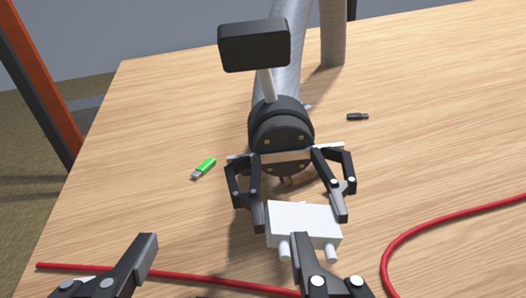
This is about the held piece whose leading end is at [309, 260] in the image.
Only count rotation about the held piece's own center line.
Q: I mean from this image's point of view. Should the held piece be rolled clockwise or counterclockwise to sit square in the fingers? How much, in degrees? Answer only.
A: 17 degrees counterclockwise
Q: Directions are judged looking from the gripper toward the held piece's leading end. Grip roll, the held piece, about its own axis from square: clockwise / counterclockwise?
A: counterclockwise
